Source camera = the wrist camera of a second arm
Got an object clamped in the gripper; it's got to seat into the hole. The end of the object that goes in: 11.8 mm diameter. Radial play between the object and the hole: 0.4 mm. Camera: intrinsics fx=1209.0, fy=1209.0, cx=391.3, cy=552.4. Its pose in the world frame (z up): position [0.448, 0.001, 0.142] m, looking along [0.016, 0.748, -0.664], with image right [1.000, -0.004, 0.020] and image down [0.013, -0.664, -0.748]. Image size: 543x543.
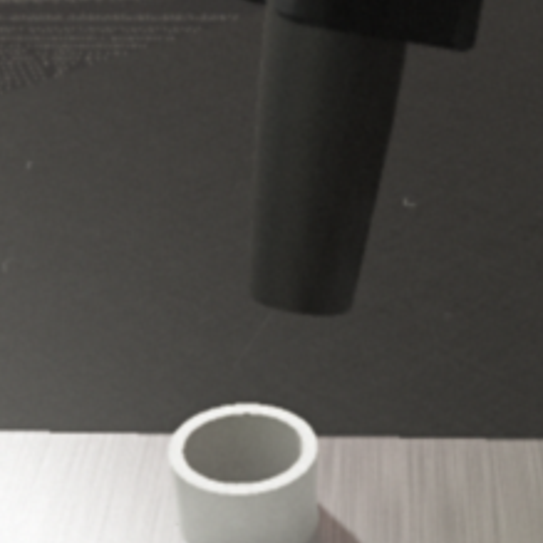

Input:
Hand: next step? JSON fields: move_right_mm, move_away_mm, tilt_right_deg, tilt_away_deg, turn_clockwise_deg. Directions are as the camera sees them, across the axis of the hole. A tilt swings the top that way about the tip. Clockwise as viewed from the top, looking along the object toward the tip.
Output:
{"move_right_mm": -6.2, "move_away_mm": 2.0, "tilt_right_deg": -10, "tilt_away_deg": -15, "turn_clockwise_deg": 0}
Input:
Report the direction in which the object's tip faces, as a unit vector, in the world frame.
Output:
[-0.15, -0.26, -0.95]
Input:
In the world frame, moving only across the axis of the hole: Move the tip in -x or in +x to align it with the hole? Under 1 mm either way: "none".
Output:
-x
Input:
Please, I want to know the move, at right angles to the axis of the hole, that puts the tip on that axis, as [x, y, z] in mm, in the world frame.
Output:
[-6.4, 1.3, 0.0]
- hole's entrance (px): [243, 447]
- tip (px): [299, 299]
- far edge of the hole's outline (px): [242, 412]
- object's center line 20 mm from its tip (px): [331, 68]
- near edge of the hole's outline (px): [243, 485]
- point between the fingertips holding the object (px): [342, 21]
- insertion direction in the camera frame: [-0.02, 0.75, 0.66]
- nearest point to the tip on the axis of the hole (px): [231, 291]
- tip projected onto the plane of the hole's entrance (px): [305, 456]
